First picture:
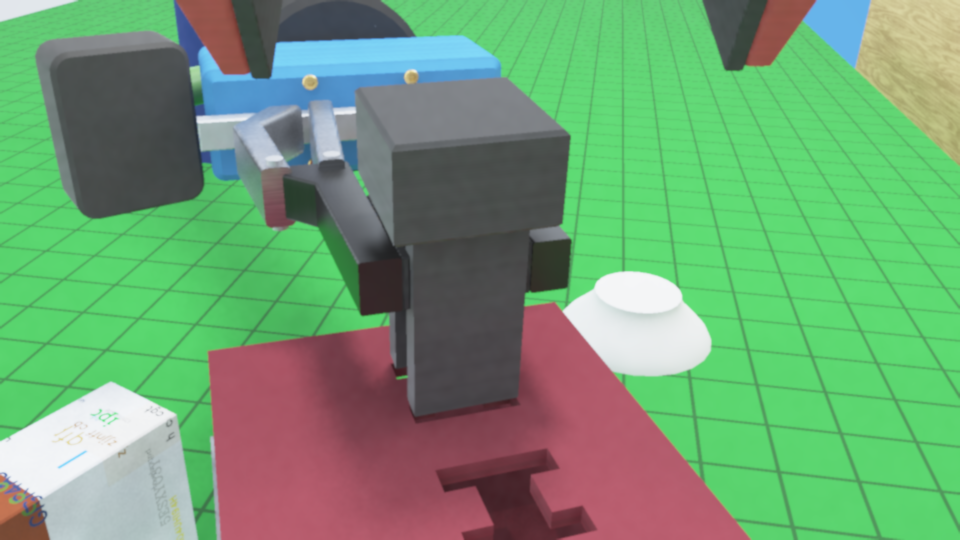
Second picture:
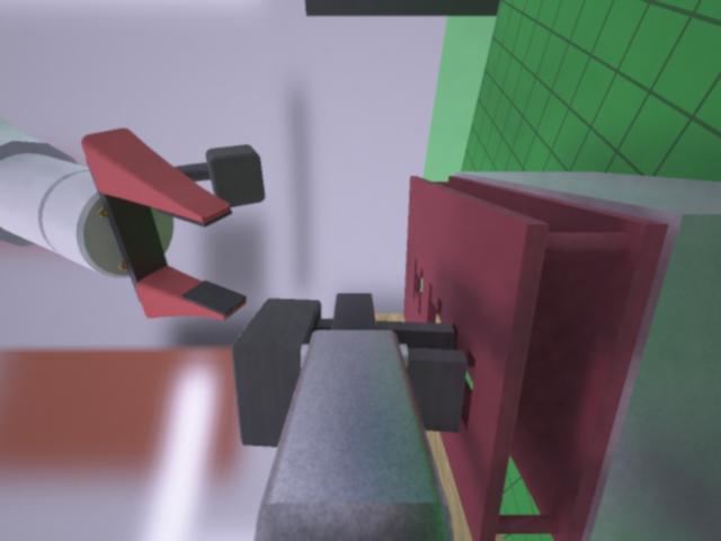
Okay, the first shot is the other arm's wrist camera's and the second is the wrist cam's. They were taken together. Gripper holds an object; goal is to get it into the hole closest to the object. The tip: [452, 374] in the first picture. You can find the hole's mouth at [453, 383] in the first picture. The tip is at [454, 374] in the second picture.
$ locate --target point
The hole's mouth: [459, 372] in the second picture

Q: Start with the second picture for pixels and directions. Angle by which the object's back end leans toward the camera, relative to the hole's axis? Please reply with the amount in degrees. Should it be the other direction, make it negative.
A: -2
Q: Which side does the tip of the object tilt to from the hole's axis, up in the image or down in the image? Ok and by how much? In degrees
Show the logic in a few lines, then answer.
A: Tip at [454, 374]
50 mm back along its center line: [310, 367]
If it were straight, that would be at [309, 374]
The difference has a component of 7.0 px up in the image
At about 2.98 px/mm, that's 7.0 / 2.98 = 2.3 mm
Its back end leans asin(2.3 / 50) = 3° that way, so its tip points down in the image
Final answer: Down, 3°
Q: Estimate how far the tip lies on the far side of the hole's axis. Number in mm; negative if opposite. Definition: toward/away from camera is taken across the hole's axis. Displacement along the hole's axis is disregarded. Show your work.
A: The second picture: tip at [454, 374], hole at [459, 372]
The first picture: tip at [452, 374], hole at [453, 383]
Let g be the gap along the axis, d the offset away from the second picture's camera, and s the offset downward in the second picture
s ≈ 0.6 mm
In the second picture it looks 1.7 mm out along the axis: 0.96 g + 0.27 d = 1.7
In the first picture it looks -0.4 mm across the axis (right is positive): 0.78 d + 0.62 s = -0.4
Solving: g = 2.0 mm, d = -1.0 mm
Final answer: -1.0
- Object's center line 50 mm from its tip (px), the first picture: [455, 195]
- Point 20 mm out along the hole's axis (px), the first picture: [454, 315]
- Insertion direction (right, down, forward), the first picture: [-0.03, 0.89, 0.45]
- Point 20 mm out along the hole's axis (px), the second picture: [401, 372]
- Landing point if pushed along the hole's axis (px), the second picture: [460, 374]
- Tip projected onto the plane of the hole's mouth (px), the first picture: [451, 381]
